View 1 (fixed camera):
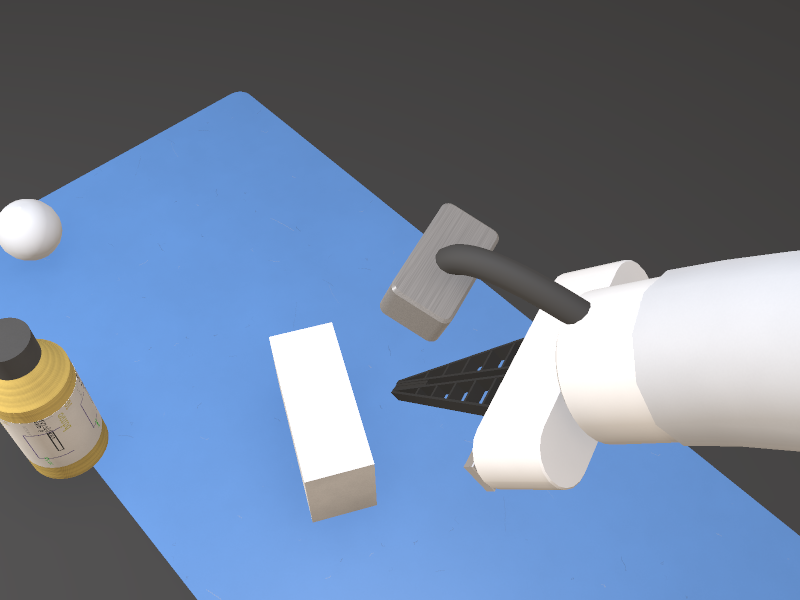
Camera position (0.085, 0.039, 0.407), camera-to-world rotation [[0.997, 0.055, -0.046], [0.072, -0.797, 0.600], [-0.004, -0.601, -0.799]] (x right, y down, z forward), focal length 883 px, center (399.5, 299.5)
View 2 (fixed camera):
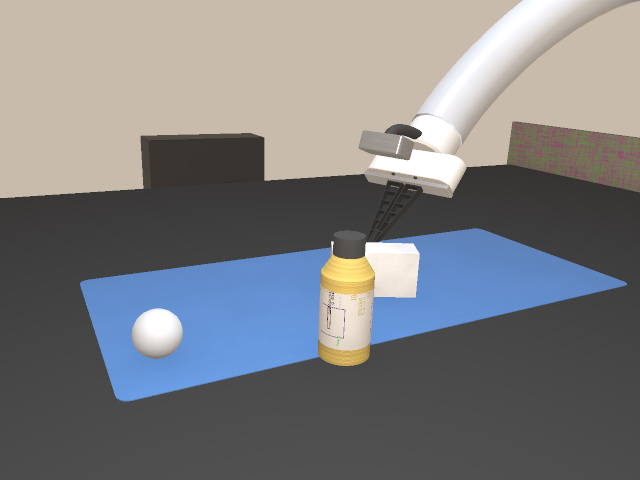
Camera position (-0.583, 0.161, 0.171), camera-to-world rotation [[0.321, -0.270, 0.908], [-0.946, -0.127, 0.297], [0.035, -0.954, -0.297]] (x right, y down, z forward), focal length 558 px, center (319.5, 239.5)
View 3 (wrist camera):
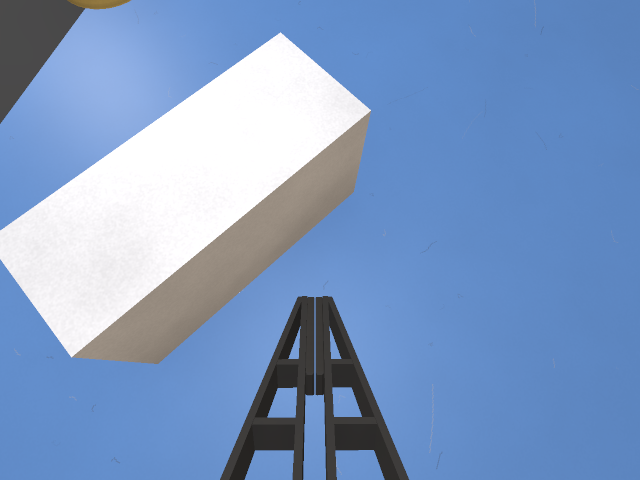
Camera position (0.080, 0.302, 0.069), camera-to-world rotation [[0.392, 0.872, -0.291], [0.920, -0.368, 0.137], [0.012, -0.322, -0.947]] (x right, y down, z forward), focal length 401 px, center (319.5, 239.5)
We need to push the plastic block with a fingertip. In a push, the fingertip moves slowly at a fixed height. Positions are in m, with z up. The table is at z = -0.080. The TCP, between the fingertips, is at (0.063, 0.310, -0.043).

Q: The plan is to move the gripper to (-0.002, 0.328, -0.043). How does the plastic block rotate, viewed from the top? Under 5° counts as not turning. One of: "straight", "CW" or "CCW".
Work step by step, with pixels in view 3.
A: The push goes from (314, 306) to (289, 105).
In view 3, it goes mostly up.
The center of mass is at (214, 210). Projected to the push's height, it's at (206, 196).
The push's line passes right of the center of mass.
Pushing up, right of the center of mass, turns it counterclockwise.
Answer: CCW

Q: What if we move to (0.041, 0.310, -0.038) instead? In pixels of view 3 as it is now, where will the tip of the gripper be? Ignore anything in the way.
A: (284, 232)

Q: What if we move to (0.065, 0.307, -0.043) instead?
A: (308, 316)
